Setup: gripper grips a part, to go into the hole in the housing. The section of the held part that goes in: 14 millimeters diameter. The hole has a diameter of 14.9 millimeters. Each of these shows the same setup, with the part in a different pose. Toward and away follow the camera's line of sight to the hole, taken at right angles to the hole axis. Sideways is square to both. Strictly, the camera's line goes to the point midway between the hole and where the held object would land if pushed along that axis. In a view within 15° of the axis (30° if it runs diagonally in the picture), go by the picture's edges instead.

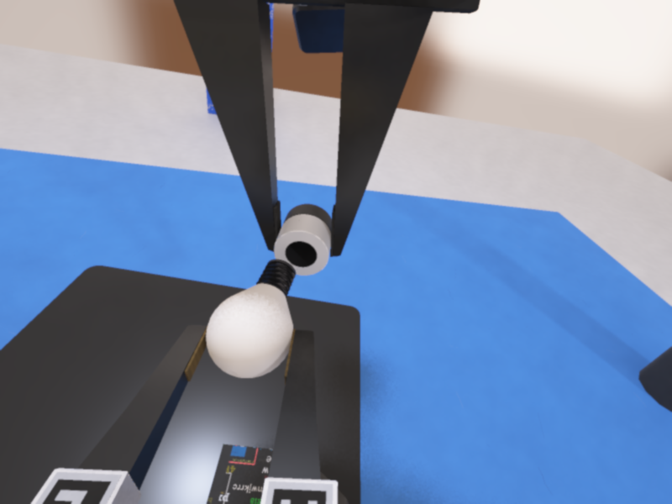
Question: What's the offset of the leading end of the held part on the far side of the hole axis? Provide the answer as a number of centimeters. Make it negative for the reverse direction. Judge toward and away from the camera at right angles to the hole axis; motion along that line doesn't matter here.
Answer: +0.39

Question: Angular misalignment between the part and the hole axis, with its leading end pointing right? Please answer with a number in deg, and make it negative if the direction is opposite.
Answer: +6

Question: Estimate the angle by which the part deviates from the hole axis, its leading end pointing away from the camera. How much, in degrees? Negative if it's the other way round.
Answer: -15

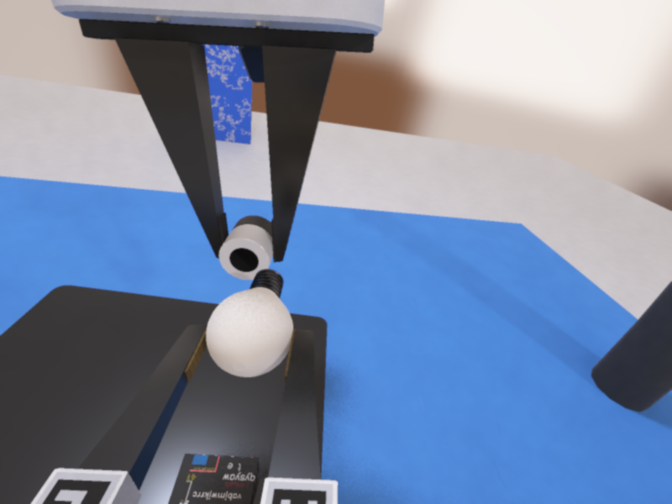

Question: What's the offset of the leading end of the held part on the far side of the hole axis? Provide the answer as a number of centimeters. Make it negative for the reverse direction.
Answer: -0.73

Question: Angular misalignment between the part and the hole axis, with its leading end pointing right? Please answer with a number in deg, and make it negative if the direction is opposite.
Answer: +1

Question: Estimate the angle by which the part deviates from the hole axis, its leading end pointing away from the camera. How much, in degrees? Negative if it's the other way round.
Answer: -1

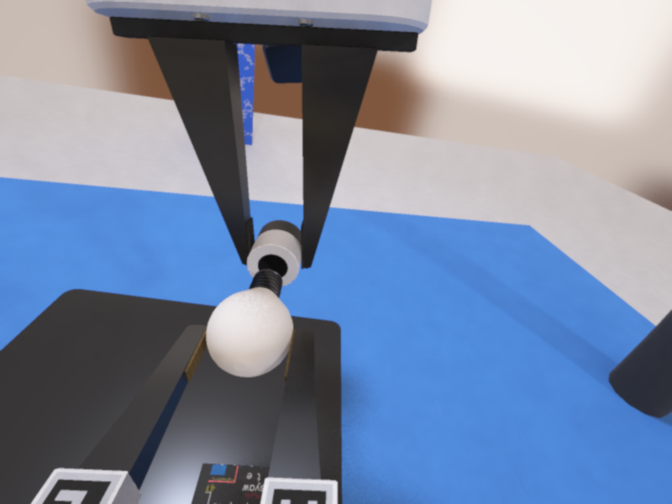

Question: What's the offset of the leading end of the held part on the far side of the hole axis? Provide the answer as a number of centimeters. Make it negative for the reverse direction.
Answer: 0.00

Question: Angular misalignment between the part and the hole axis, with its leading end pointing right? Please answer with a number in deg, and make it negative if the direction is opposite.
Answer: 0

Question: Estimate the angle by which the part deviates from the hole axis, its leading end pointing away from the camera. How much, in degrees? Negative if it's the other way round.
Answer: 0

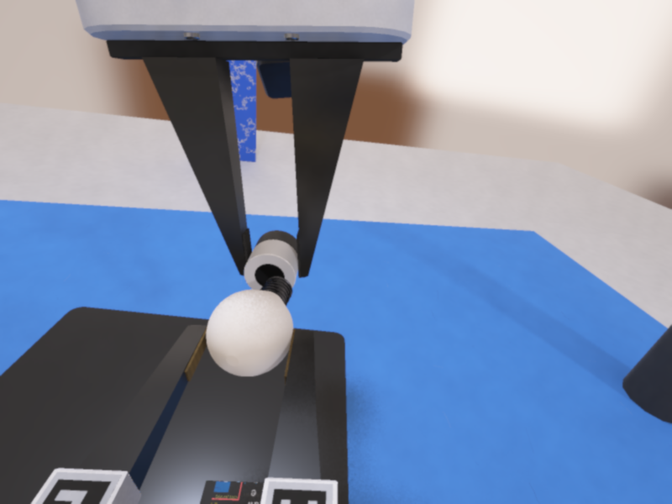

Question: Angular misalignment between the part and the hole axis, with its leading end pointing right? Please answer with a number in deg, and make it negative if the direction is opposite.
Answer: +10

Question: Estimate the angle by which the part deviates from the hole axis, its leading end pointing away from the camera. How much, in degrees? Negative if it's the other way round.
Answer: +3

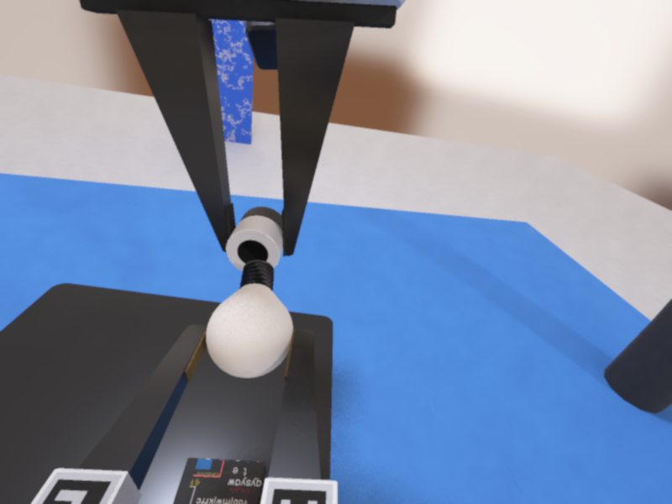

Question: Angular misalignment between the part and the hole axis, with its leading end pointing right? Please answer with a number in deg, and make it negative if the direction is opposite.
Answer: -11

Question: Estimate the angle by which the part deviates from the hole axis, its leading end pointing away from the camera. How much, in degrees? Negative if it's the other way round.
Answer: -9

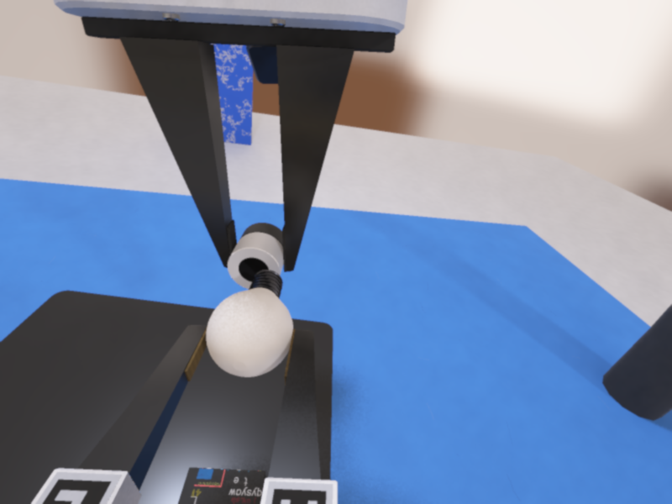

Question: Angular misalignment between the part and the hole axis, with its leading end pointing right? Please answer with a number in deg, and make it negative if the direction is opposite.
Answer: 0

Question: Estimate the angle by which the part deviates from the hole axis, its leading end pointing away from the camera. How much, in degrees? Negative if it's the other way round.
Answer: +1

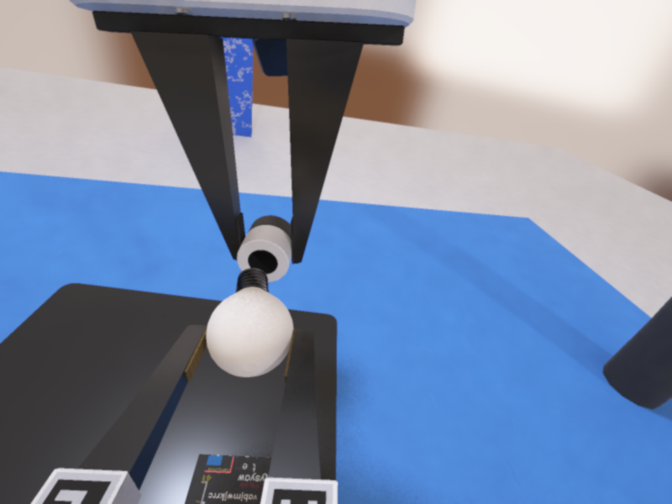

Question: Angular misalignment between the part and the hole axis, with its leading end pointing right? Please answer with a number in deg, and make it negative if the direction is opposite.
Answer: -12

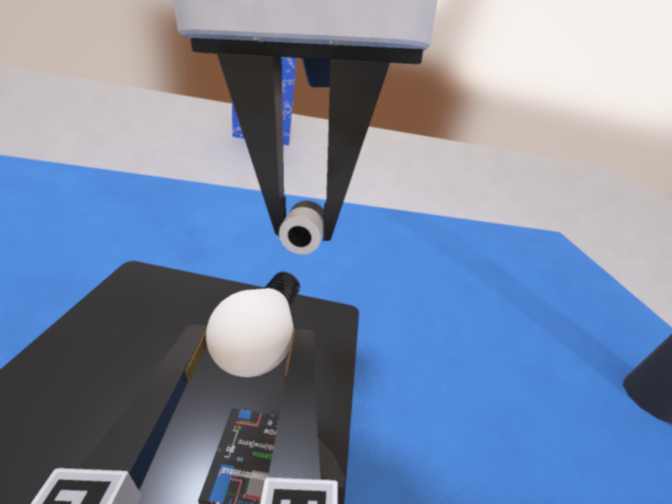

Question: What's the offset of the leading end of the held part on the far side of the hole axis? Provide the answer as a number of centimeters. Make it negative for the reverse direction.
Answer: -0.61

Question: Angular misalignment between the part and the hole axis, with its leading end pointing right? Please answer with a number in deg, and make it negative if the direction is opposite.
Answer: +9
